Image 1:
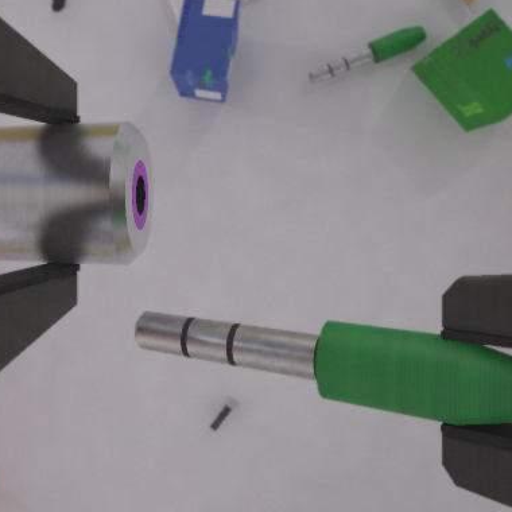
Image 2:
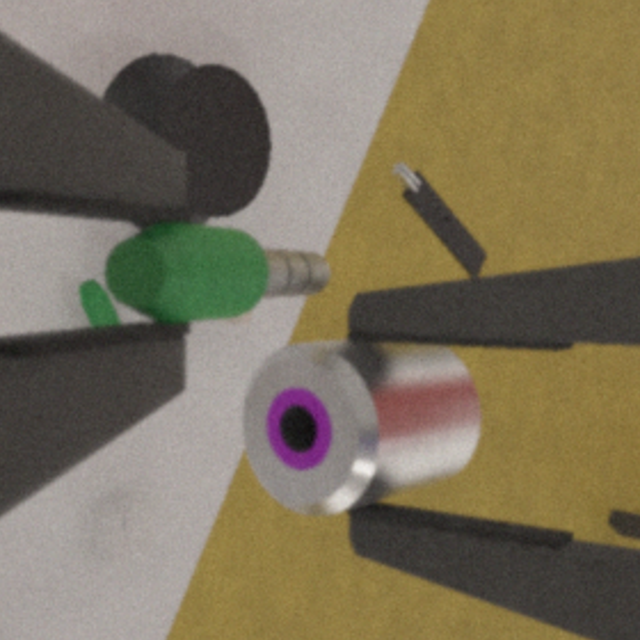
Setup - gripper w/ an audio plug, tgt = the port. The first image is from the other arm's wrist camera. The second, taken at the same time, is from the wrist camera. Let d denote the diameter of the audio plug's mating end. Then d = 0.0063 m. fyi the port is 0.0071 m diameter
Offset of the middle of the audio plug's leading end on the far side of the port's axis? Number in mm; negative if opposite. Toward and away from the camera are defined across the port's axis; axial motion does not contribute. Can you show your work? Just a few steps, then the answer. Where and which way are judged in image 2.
Image 2: tip at (311, 273), port at (298, 428)
Image 1: tip at (141, 329), port at (140, 195)
Let g be the gap along the axis, d the offset away from image 2's camera, and s the offset downward in image 2
s ≈ -22.1 mm
In image 2 it looks -5.9 mm out along the axis: 0.62 g + 0.78 d + 0.09 s = -5.9
In image 1 it looks 0.2 mm out along the axis: 0.97 g + 0.23 d - 0.03 s = 0.2
Solving: g = 0.9 mm, d = -5.7 mm
Final answer: -5.7
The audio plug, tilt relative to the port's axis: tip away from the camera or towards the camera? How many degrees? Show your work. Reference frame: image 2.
If it were straight, the audio plug would be seen about 37° from end-on
It's seen about 19° from end-on
Its back end leans 37 - 19 = 18° towards the camera, so its tip points away from the camera
Final answer: away, 18°
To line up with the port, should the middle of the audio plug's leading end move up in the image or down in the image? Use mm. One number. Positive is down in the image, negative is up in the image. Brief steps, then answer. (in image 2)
Tip at (311, 273), port at (298, 428)
Gap along the axis ≈ 0.8 mm
Pushed straight in, it lands at (314, 273)
Its miss has a component of 153.3 px up in the image
Scale that way ≈ 6.94 px/mm
Offset = 153.3 / 6.94 = 22.1 mm
Final answer: 22.1
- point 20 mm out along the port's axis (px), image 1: (260, 195)
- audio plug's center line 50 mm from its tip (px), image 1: (501, 387)
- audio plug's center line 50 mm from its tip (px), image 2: (147, 272)
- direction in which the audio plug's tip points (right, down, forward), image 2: [0.42, 0.02, 0.91]
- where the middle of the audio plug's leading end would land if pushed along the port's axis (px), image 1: (136, 328)
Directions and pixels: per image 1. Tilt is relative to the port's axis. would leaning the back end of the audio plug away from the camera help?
yes
